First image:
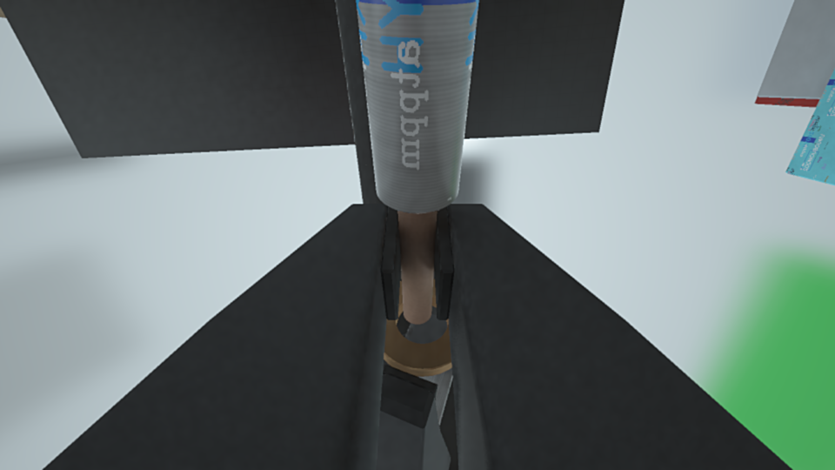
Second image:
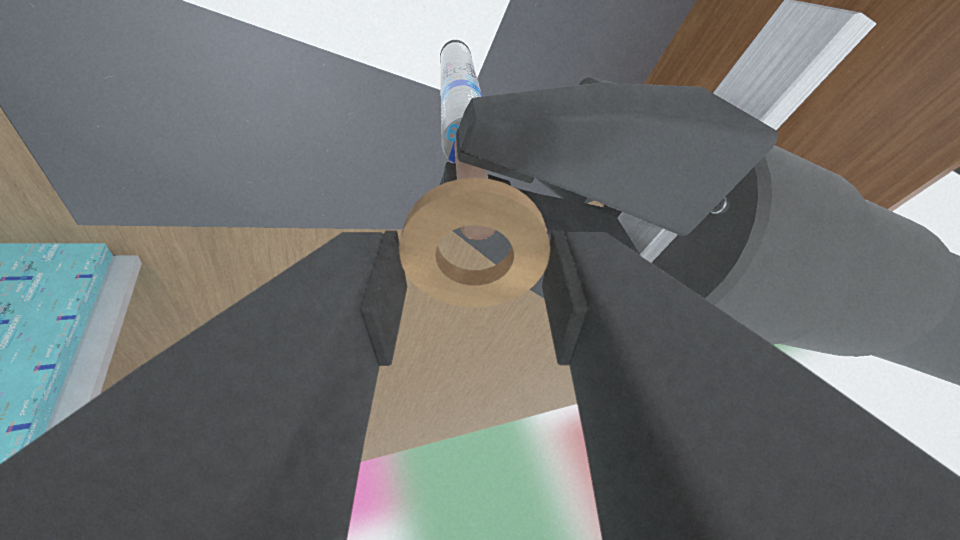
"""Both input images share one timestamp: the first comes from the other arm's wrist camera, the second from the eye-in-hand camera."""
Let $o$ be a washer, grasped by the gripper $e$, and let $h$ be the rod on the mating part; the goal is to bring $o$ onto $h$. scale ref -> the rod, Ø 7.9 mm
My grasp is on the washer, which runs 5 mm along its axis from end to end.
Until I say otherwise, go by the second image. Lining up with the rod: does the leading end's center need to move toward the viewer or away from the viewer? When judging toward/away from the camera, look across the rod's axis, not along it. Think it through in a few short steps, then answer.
The second image: leading end at (474, 242), rod at (479, 227)
The first image: leading end at (422, 318), rod at (417, 313)
Let g be the gap along the axis, d the offset away from the second image's camera, and s the offset to the right in the second image
s ≈ -1.3 mm
In the second image it looks 2.8 mm out along the axis: 0.61 g + 0.79 d + 0.01 s = 2.8
In the first image it looks 1.4 mm across the axis (right is positive): 0.9 d - 0.44 s = 1.4
Solving: g = 3.4 mm, d = 0.9 mm
So: toward

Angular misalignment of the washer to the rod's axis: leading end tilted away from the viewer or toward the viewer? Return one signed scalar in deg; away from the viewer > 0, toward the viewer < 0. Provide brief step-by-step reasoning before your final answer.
If it were straight, the washer would be seen about 40° from end-on
It's seen about 38° from end-on
Its back end leans 40 - 38 = 2° toward the viewer, so its leading end points away from the viewer
So: 2

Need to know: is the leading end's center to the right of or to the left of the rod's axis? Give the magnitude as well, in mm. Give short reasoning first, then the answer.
Leading end at (474, 242), rod at (479, 227)
Gap along the axis ≈ 3.5 mm
Pushed straight on, it lands at (473, 232)
Its miss has a component of 6.1 px to the left
Scale that way ≈ 4.68 px/mm
Offset = 6.1 / 4.68 = 1.3 mm
So: left, 1.3 mm

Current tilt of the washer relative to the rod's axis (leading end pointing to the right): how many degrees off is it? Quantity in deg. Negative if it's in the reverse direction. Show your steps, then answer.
Leading end at (474, 242)
10 mm back along its center line: (474, 275)
If it were straight, that would be at (478, 276)
The difference has a component of 3.8 px to the left
At about 5.36 px/mm, that's 3.8 / 5.36 = 0.7 mm
Its back end leans asin(0.7 / 10) = 4° that way, so its leading end points to the right
So: 4
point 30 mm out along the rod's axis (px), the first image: (417, 362)
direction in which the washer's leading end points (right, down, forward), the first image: [0.00, -0.69, -0.72]
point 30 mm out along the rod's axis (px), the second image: (495, 348)
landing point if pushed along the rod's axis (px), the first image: (422, 310)

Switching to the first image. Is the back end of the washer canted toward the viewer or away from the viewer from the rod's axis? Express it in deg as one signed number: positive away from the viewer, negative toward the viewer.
5

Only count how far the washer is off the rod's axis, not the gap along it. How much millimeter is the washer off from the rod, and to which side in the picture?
1.4 mm to the right

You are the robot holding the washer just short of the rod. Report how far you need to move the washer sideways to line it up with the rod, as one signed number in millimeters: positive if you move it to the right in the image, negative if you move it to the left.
-1.4 mm
